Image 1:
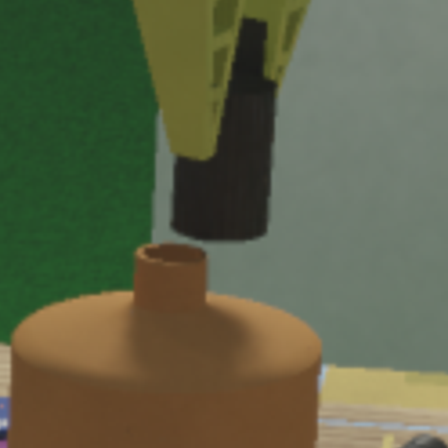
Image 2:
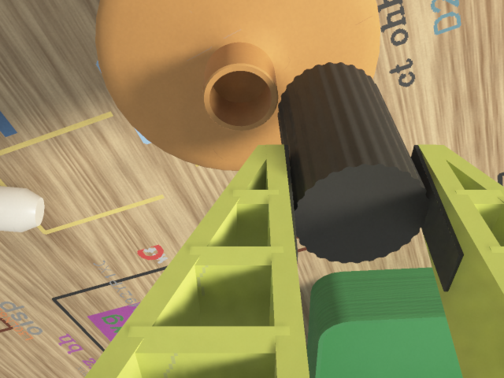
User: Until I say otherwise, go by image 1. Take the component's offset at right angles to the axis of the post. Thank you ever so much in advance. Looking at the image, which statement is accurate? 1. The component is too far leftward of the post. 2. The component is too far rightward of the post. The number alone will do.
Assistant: 2
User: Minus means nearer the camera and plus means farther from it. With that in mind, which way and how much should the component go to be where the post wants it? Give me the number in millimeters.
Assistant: -15 mm
